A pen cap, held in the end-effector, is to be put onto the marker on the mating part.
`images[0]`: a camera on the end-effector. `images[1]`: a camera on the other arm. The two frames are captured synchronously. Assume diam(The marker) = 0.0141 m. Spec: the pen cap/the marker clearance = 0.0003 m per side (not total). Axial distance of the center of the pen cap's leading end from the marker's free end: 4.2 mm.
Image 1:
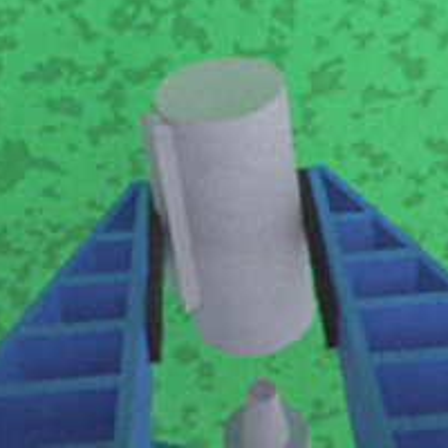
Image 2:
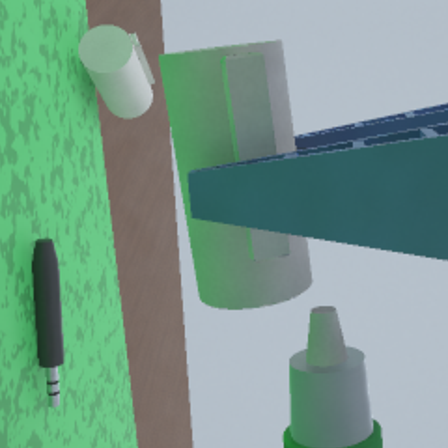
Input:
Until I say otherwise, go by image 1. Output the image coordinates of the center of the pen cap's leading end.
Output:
[253, 311]
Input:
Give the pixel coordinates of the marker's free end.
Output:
[261, 389]
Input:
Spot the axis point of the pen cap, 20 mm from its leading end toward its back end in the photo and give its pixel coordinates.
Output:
[236, 200]
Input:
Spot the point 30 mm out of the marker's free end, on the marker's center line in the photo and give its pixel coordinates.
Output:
[248, 218]
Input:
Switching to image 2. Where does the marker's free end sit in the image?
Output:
[323, 309]
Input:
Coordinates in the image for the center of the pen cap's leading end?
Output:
[256, 289]
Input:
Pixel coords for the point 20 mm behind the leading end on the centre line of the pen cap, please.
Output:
[238, 169]
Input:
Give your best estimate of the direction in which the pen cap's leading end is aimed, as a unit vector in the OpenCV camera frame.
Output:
[0.11, 0.96, 0.27]
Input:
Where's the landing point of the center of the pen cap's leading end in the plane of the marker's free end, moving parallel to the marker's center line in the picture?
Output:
[258, 313]
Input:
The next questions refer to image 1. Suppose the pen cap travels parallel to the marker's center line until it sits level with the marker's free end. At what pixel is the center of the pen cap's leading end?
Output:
[255, 333]
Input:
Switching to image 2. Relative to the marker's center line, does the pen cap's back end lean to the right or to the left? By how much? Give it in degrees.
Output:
3 degrees left
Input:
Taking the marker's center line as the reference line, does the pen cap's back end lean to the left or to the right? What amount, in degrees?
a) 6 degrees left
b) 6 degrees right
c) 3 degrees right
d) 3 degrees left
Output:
d
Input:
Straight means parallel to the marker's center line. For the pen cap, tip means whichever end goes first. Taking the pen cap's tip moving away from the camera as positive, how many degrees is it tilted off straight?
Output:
3°
